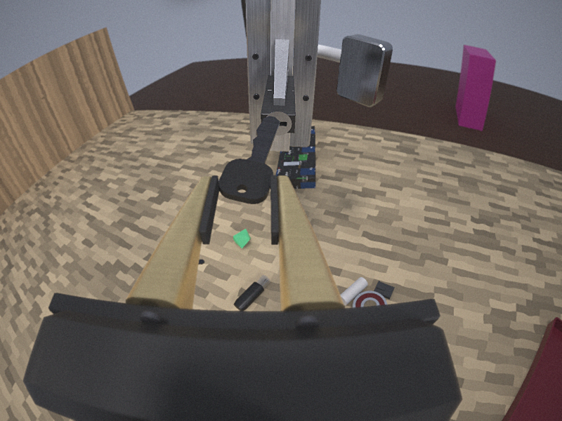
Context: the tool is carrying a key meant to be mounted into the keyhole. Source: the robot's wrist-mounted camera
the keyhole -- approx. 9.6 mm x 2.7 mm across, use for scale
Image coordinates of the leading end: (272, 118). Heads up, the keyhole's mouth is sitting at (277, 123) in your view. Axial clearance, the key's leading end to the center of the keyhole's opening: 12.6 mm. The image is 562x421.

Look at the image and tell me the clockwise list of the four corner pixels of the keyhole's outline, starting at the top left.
(269, 121), (286, 121), (286, 126), (269, 125)
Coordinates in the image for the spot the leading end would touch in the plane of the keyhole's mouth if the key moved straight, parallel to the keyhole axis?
(273, 107)
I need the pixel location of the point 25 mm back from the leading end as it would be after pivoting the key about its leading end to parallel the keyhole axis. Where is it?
(268, 145)
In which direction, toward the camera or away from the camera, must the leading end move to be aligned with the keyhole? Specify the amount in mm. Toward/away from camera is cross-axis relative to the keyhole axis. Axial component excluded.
10 mm away
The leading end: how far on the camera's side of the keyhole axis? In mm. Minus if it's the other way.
+10
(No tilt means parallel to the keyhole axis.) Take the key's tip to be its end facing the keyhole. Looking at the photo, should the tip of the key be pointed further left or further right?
It should be pointed further left.
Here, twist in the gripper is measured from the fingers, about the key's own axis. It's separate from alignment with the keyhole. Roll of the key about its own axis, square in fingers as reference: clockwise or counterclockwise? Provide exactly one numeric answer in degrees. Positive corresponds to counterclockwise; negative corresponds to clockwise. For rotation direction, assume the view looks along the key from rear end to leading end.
-4.7
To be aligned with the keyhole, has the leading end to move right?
Yes
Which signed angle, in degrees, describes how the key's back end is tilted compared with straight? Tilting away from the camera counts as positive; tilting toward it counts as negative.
+7.2°
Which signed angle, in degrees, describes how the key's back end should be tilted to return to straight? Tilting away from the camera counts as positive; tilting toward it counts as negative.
-7.2°
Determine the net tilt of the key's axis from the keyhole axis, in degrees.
12.1
